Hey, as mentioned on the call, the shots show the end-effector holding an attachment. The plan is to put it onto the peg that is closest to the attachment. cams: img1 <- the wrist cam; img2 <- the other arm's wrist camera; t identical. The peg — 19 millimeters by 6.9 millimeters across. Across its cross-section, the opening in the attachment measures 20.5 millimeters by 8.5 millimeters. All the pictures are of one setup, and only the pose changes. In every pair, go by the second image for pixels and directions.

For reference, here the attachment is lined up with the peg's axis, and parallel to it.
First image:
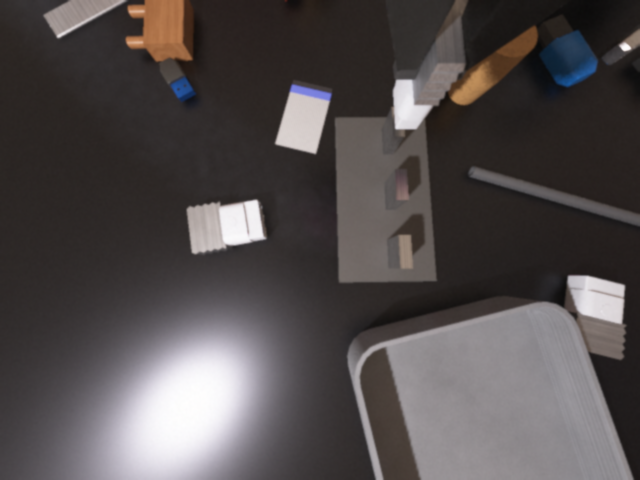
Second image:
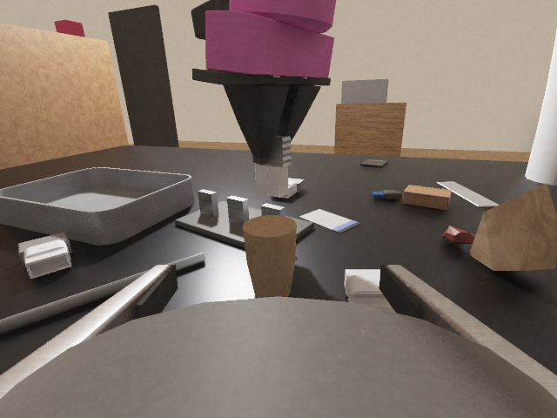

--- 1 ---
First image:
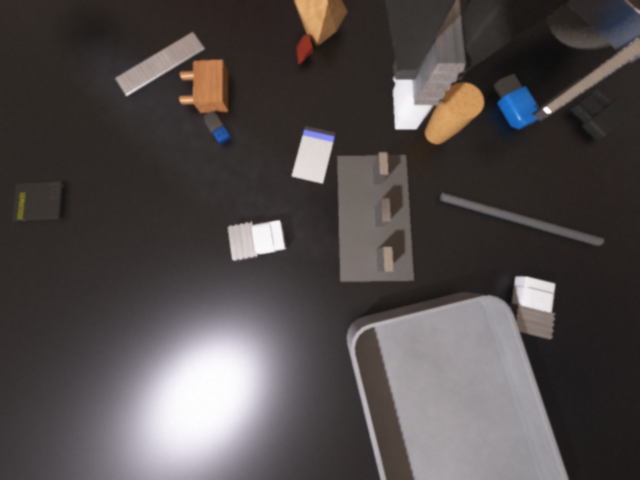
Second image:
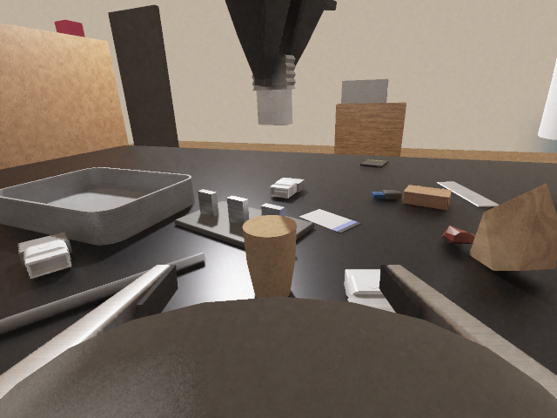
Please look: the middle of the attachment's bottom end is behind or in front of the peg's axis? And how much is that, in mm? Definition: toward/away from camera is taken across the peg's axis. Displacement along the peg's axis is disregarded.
Behind, 2.5 mm

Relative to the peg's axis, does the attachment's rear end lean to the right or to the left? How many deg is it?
Left, 1 deg

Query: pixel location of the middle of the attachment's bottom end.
(275, 124)

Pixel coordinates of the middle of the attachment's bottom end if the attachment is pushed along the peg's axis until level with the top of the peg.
(277, 205)

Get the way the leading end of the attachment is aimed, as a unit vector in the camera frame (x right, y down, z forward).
[0.04, 0.93, 0.37]
